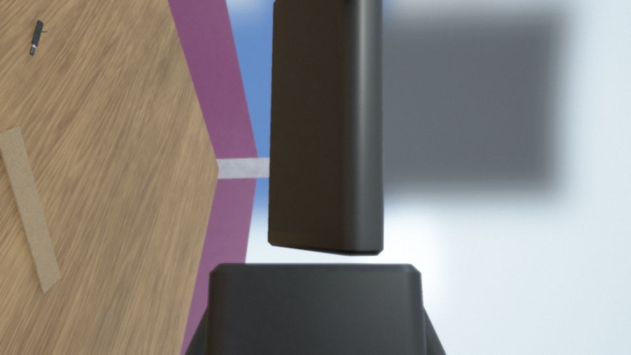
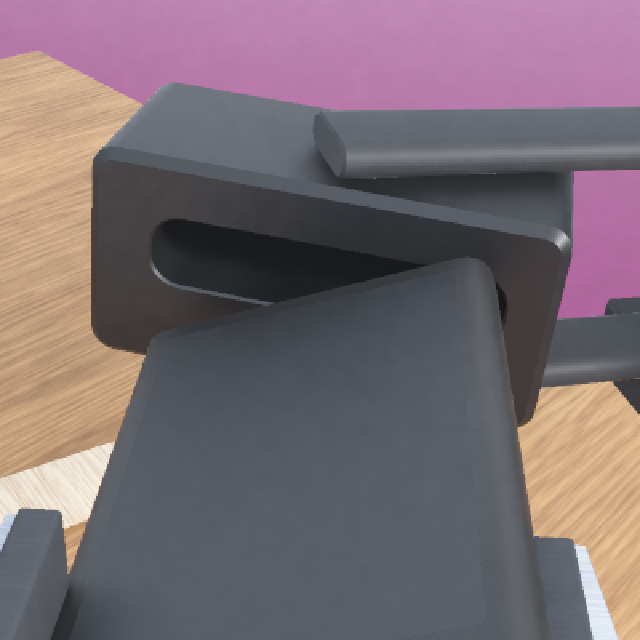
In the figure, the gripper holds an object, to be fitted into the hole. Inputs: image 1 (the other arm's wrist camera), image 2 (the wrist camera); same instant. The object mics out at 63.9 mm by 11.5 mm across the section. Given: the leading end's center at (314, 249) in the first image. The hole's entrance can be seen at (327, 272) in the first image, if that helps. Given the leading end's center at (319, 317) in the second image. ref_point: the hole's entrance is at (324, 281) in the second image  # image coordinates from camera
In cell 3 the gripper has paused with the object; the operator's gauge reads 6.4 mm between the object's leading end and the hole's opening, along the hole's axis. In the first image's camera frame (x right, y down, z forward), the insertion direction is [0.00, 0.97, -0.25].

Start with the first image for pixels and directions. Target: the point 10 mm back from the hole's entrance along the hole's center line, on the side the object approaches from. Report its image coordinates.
(327, 237)
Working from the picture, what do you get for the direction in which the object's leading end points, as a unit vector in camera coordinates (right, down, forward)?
[-0.01, 0.99, -0.11]
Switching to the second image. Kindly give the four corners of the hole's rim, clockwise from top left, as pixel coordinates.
(152, 215), (510, 283), (496, 348), (150, 280)
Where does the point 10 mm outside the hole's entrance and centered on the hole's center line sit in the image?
(313, 309)
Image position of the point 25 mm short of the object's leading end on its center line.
(310, 398)
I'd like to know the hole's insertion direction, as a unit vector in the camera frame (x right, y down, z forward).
[0.18, -0.46, 0.87]
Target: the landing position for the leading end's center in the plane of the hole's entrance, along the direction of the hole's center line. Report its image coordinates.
(326, 299)
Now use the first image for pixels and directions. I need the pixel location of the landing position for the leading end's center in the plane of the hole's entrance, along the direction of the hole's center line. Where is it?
(314, 272)
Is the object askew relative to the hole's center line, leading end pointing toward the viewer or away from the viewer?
Away
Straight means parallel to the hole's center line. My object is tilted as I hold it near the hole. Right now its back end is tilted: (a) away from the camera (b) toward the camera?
b
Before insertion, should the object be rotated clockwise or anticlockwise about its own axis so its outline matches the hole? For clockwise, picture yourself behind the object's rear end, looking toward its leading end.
Clockwise
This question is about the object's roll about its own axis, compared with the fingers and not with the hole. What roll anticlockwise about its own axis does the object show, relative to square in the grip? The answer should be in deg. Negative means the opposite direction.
19
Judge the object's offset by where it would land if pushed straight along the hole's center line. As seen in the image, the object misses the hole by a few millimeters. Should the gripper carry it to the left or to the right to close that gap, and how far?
To the right, 4 mm
